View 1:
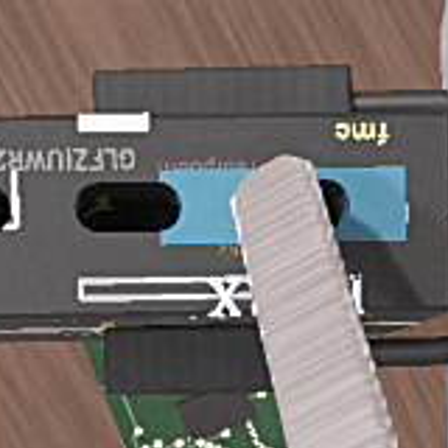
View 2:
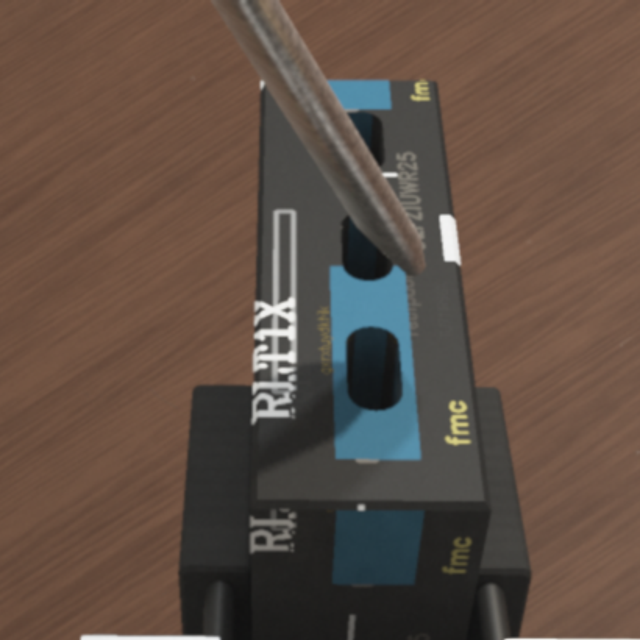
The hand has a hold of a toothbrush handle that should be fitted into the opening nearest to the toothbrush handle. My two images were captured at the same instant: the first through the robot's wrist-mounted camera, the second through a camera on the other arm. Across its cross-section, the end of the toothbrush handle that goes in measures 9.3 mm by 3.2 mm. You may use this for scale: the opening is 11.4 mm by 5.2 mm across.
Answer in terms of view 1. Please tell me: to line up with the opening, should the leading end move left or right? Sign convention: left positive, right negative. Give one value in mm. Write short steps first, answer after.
Leading end at (268, 172), opening at (297, 204)
Gap along the axis ≈ 10.4 mm
Pushed straight in, it lands at (263, 181)
Its miss has a component of 33.6 px left
Scale that way ≈ 9.33 px/mm
Offset = 33.6 / 9.33 = 3.6 mm
=> -3.6
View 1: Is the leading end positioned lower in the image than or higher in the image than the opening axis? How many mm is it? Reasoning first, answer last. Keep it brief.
Leading end at (268, 172), opening at (297, 204)
Gap along the axis ≈ 10.4 mm
Pushed straight in, it lands at (263, 181)
Its miss has a component of 22.5 px toward the top of the picture
Scale that way ≈ 9.62 px/mm
Offset = 22.5 / 9.62 = 2.3 mm
=> 2.3 mm higher
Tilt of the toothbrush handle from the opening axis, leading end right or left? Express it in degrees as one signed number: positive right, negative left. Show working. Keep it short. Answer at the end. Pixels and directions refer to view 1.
Leading end at (268, 172)
50 mm back along its center line: (331, 404)
If it were straight, that would be at (301, 112)
The difference has a component of 34.2 px right
At about 11.78 px/mm, that's 34.2 / 11.78 = 2.9 mm
Its rear end leans asin(2.9 / 50) = 3° that way, so its leading end points left
=> -3
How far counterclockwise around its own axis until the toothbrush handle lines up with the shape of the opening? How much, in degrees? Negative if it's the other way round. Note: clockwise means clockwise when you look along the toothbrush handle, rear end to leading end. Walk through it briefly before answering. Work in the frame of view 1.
Across its leading end, its midline runs from (245, 185) to (292, 159)
Matched to the opening, that would run from (241, 172) to (295, 171)
So it's rolled about 29° counterclockwise
=> -29
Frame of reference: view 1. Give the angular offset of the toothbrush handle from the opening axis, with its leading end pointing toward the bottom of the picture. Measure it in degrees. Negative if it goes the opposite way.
-28
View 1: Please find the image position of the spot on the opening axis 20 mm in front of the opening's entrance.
(310, 187)
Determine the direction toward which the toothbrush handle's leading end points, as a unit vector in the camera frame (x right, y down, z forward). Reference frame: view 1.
[-0.14, -0.61, 0.78]
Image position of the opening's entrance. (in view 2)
(373, 367)
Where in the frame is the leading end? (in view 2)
(405, 259)
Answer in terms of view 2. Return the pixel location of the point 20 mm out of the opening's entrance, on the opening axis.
(387, 199)
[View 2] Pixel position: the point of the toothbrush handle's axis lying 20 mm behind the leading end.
(305, 99)
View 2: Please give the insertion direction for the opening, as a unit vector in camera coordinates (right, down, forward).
[0.00, 0.66, 0.76]
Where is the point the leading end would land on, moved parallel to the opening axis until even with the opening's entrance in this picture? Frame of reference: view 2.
(397, 341)
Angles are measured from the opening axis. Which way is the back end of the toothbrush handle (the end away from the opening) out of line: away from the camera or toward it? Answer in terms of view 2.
Toward it
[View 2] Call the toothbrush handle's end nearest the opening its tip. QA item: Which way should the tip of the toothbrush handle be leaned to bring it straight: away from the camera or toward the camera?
The tip should be leaned 6° toward the camera.
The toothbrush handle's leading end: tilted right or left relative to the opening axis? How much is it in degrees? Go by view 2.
28° right
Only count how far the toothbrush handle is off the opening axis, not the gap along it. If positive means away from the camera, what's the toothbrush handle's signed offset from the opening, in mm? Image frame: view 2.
+3.8 mm
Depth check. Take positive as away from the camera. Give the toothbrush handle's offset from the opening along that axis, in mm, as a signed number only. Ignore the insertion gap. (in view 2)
+3.8
